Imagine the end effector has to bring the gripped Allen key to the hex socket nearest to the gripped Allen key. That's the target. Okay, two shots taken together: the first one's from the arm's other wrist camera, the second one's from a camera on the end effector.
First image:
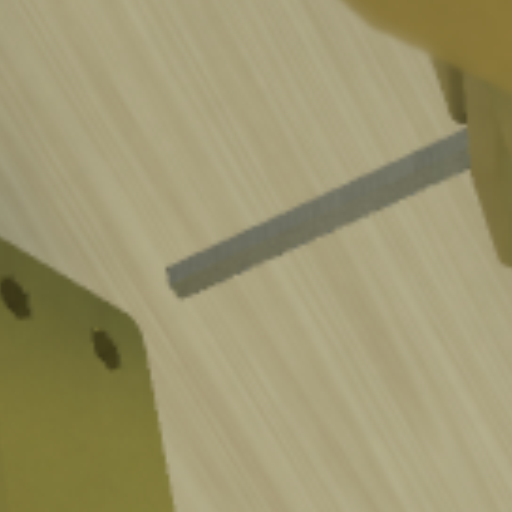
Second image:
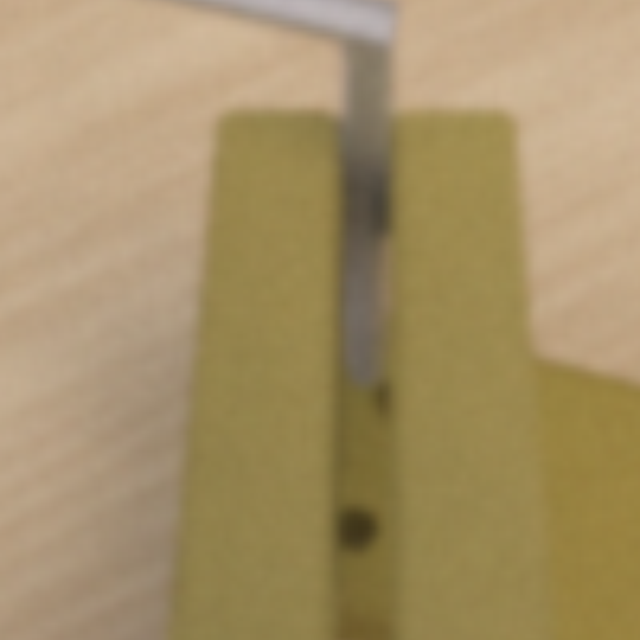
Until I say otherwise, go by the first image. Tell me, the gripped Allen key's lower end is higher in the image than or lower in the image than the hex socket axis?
higher
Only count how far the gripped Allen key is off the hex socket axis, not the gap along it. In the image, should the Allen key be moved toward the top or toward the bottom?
Bottom
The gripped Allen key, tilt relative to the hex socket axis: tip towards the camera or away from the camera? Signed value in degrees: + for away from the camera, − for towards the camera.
2
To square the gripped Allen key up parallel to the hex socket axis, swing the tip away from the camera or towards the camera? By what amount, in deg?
2 degrees towards
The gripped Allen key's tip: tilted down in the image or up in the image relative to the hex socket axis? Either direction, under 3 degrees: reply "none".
none
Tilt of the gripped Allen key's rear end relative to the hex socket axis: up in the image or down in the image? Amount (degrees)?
2 degrees down
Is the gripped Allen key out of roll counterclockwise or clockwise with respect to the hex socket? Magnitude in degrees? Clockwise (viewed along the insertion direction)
Unclear from this view: somewhere between 7 degrees clockwise and 34 degrees counterclockwise. I'd look again from closer, or from another side.
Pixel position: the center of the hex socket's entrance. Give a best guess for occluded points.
(106, 348)
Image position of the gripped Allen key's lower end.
(176, 283)
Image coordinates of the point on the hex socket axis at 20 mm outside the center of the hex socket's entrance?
(280, 262)
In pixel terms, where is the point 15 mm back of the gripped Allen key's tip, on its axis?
(310, 221)
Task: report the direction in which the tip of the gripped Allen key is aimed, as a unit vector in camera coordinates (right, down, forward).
[-0.86, 0.32, 0.40]
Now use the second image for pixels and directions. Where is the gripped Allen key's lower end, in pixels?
(365, 370)
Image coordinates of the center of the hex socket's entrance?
(395, 399)
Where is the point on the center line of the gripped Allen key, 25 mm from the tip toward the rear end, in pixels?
(366, 269)
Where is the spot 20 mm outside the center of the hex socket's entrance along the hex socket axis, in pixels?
(388, 322)
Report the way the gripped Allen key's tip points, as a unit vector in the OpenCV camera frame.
[0.01, 0.49, 0.87]
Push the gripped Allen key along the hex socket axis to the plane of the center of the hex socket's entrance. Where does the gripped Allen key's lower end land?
(369, 405)
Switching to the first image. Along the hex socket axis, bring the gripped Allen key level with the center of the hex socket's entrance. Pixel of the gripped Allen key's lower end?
(95, 324)
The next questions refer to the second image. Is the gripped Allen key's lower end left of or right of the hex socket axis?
left
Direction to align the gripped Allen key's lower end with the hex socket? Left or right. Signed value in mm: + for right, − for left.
2.6
